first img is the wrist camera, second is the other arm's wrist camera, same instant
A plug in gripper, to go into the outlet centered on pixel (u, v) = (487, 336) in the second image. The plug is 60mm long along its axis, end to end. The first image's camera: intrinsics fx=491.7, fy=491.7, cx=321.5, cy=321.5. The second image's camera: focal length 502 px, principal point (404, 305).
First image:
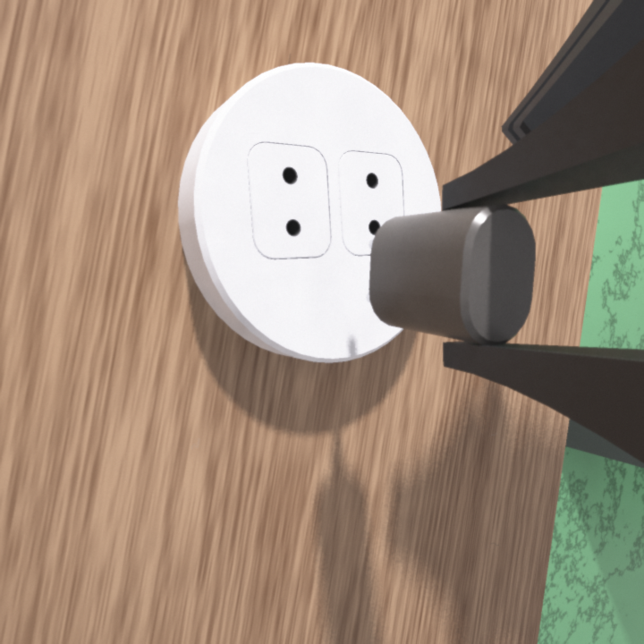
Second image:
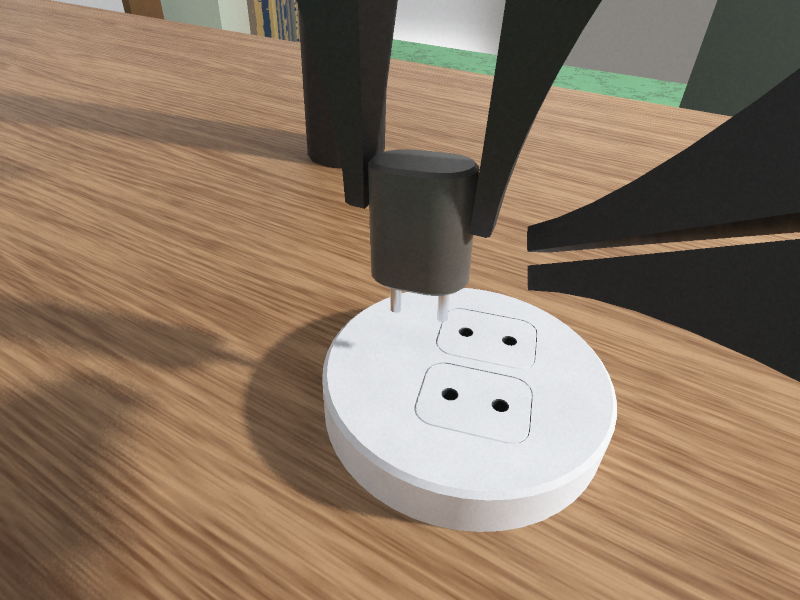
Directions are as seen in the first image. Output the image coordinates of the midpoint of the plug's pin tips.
(371, 271)
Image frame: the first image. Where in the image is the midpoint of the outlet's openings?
(291, 201)
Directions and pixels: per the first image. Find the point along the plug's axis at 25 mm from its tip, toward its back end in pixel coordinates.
(415, 272)
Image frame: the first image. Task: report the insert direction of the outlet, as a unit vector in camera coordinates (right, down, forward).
[-0.54, -0.05, 0.84]
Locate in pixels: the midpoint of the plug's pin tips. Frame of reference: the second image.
(418, 315)
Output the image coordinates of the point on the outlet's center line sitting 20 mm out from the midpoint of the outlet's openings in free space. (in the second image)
(494, 299)
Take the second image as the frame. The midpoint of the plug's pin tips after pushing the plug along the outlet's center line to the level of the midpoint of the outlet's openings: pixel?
(415, 353)
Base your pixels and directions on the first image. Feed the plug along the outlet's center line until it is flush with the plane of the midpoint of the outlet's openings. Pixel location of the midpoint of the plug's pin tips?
(340, 272)
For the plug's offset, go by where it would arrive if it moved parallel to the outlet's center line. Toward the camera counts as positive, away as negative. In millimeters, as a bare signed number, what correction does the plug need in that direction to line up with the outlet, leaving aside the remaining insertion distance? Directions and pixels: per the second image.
-18
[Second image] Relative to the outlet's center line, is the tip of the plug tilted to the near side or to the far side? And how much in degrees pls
4 degrees to the near side
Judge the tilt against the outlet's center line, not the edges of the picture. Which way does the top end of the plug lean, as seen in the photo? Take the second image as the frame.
Left
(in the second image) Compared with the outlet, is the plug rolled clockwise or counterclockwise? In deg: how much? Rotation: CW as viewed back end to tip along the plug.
5 degrees clockwise
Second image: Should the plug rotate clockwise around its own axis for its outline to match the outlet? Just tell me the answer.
no
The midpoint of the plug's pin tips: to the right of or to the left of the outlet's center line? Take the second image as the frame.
left
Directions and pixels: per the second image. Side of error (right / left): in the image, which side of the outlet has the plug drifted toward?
Left
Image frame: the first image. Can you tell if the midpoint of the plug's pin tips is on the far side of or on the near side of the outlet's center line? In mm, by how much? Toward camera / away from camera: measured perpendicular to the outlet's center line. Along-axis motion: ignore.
16 mm to the far side
